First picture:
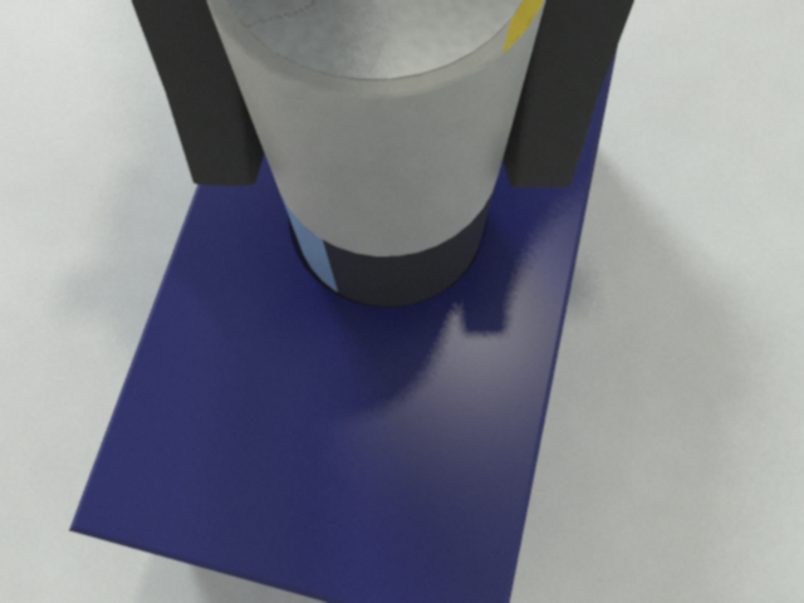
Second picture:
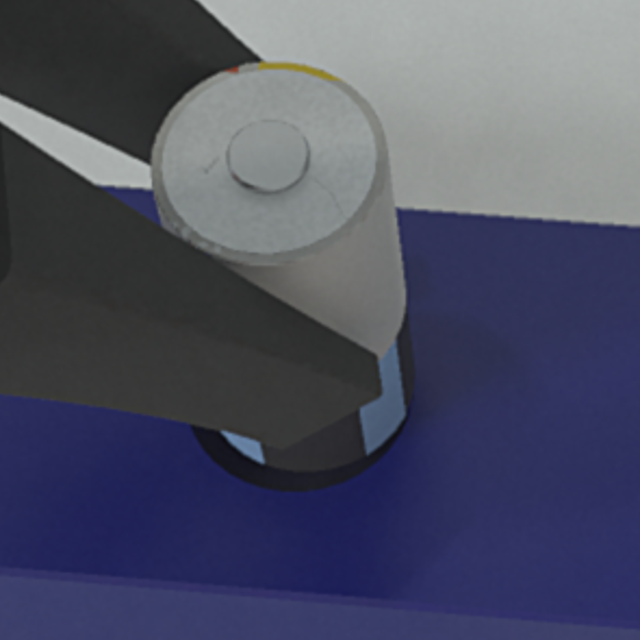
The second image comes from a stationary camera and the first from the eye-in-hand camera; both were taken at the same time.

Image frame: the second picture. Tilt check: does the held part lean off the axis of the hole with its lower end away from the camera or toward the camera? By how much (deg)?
0°
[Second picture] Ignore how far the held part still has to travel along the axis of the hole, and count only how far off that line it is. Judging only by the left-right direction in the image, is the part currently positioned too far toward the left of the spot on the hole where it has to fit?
No
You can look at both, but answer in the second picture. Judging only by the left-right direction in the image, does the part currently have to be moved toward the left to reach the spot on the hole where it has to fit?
Yes
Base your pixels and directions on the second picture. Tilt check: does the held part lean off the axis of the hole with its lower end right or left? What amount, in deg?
0°
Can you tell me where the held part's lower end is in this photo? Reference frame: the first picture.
[389, 218]
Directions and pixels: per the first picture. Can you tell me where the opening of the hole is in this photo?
[387, 212]
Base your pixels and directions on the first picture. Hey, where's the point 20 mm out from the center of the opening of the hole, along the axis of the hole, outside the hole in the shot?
[384, 141]
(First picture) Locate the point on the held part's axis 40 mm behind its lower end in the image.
[380, 30]
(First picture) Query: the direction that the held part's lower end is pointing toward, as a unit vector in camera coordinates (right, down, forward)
[0.00, 0.29, 0.96]
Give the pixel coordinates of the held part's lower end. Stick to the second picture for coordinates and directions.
[310, 378]
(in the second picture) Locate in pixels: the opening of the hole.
[299, 388]
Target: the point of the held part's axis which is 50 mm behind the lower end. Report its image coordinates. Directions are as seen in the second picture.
[269, 160]
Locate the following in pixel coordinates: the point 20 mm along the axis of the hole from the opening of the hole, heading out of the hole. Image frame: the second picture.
[283, 308]
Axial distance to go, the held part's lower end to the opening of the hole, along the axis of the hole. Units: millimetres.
1.6 mm
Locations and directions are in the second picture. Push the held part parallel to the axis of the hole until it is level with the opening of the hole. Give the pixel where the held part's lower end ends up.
[311, 384]
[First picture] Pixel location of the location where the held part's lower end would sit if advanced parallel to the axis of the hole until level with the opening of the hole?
[389, 222]
